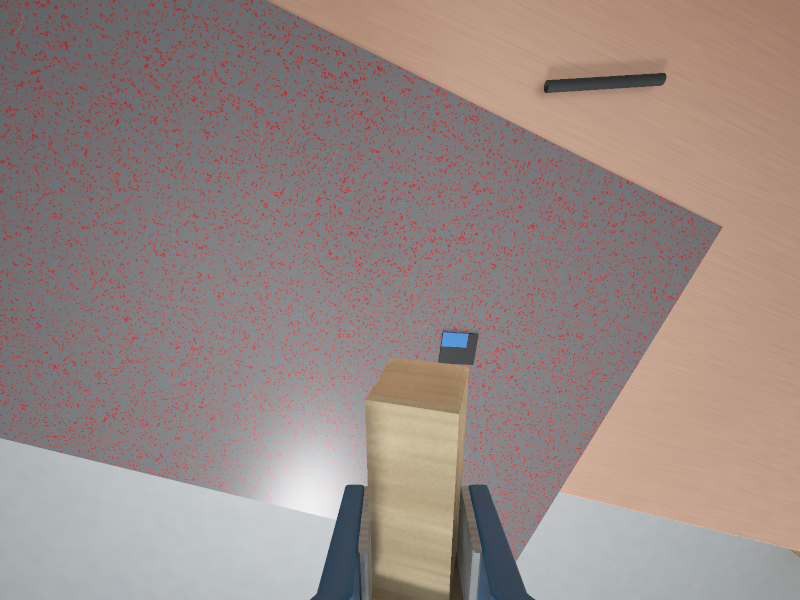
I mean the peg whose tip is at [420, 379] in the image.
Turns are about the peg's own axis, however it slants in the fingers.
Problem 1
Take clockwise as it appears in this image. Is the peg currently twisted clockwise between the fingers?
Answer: yes
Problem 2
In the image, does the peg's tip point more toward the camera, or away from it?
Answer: toward
